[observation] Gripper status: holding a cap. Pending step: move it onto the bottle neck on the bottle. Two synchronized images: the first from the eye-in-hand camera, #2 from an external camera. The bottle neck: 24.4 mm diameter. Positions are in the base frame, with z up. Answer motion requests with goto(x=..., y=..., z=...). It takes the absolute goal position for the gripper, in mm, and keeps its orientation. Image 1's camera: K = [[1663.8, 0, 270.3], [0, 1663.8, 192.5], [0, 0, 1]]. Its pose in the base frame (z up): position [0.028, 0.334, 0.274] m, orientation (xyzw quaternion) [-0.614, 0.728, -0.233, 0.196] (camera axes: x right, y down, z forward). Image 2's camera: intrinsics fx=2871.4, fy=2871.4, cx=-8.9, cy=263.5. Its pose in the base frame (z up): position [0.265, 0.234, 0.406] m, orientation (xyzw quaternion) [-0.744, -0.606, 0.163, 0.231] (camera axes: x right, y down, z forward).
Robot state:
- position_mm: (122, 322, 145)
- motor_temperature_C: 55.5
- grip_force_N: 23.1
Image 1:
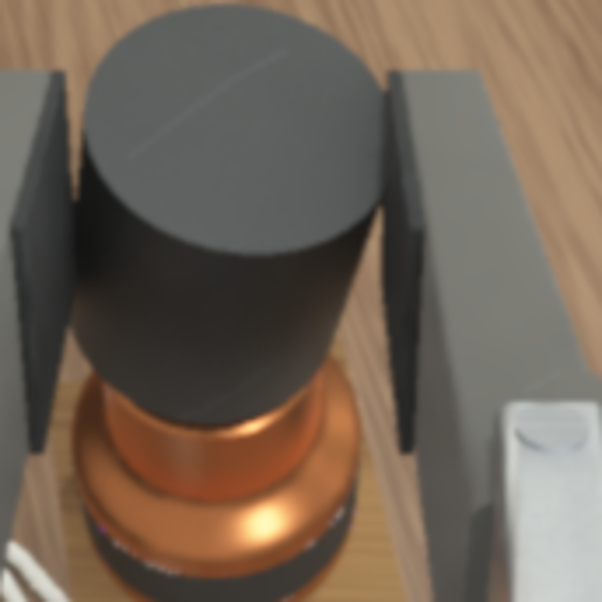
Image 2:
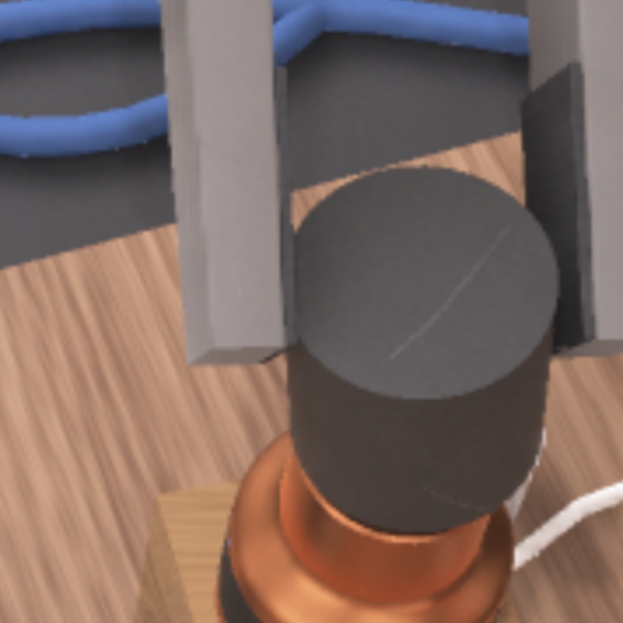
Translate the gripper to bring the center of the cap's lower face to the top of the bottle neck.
goto(x=122, y=321, z=139)

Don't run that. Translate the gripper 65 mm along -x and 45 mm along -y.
goto(x=57, y=277, z=145)
